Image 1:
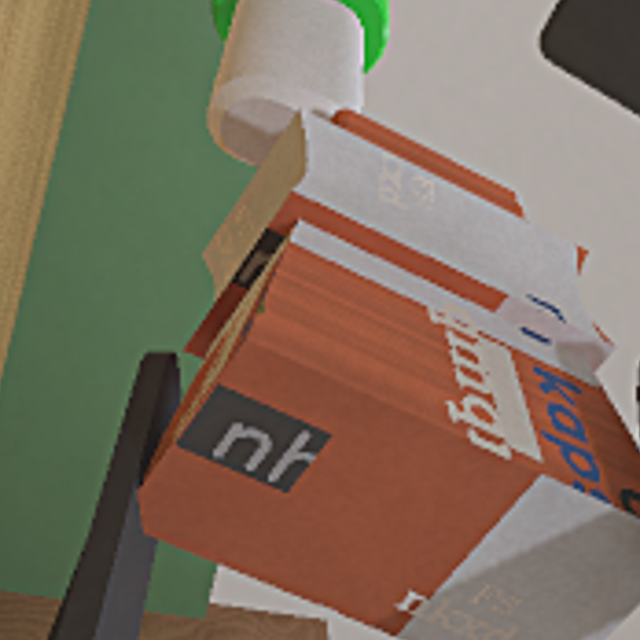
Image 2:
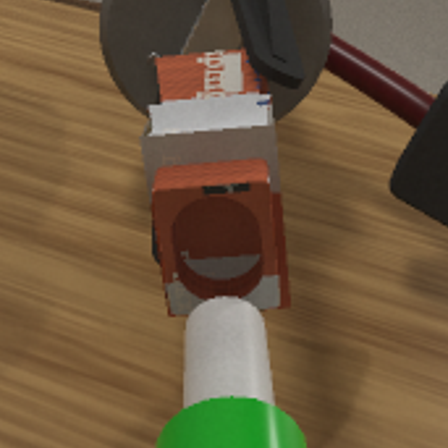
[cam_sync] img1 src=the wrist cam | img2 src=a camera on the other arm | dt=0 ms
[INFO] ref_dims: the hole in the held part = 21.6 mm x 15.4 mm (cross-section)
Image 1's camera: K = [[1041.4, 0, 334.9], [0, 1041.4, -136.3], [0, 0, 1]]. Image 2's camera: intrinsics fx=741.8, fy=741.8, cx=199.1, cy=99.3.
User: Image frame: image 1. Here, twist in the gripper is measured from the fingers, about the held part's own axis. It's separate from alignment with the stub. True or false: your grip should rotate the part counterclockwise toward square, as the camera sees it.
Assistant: True
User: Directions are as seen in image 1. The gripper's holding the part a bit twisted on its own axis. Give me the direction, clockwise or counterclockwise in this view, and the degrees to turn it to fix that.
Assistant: Counterclockwise, 32°
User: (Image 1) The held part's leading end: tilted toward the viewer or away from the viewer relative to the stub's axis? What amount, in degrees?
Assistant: Away, 2°
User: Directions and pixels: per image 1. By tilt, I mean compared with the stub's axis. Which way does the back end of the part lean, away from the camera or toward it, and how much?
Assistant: Toward the camera, 2 degrees.
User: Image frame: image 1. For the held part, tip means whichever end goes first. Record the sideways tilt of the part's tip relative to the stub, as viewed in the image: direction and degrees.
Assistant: Left, 2°
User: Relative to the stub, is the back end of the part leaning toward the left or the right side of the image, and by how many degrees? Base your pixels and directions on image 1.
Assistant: Toward the right side, 2 degrees
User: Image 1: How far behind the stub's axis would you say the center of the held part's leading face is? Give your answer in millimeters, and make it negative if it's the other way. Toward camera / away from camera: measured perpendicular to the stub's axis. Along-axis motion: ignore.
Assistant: 6.6
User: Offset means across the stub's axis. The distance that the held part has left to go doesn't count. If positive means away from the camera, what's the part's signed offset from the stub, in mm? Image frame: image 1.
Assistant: +6.6 mm
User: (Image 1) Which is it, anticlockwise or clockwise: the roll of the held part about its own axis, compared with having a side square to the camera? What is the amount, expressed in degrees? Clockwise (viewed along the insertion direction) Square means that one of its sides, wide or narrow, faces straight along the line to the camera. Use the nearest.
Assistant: Clockwise, 33°
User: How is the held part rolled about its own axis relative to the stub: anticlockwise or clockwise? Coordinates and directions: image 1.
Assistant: Clockwise
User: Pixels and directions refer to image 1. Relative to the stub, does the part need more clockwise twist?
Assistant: No.
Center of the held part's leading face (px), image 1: [392, 208]
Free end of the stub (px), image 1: [281, 139]
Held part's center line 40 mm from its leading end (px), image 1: [405, 506]
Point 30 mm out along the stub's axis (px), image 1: [252, 329]
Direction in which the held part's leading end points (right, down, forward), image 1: [0.02, -0.35, 0.94]
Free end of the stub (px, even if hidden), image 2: [225, 337]
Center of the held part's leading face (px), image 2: [217, 251]
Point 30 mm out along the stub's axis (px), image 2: [221, 244]
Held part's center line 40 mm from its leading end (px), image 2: [220, 149]
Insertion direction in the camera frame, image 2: [0.00, 0.36, -0.93]
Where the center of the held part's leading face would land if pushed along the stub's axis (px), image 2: [218, 261]
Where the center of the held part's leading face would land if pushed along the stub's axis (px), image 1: [392, 191]
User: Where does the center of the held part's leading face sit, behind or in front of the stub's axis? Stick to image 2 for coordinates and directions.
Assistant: In front
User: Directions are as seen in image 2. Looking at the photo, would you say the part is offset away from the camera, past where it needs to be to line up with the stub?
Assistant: No
